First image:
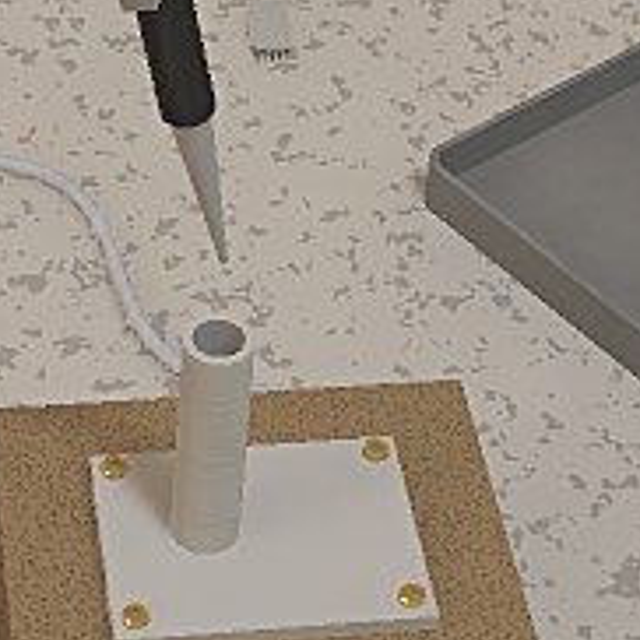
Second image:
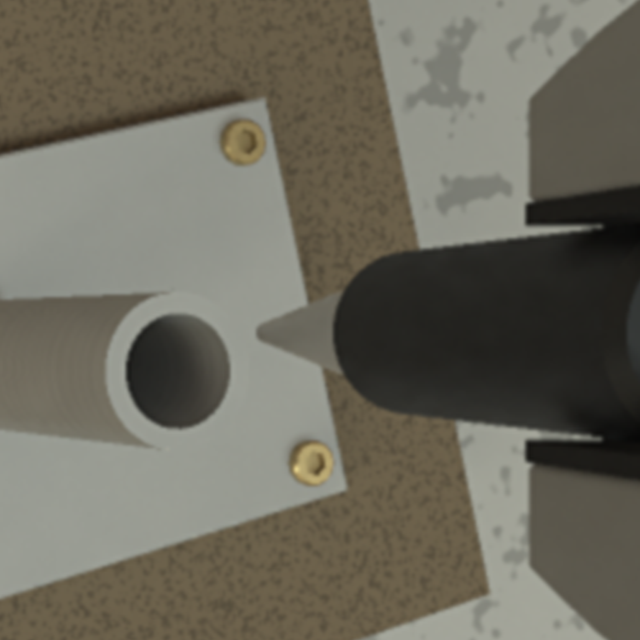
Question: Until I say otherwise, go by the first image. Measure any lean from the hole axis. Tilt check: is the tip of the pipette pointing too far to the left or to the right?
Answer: right
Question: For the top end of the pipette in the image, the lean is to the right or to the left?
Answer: left
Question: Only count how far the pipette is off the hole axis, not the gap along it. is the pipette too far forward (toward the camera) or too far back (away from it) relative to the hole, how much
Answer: too far back, 4.0 mm
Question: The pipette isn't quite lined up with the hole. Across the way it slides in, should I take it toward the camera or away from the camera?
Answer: toward
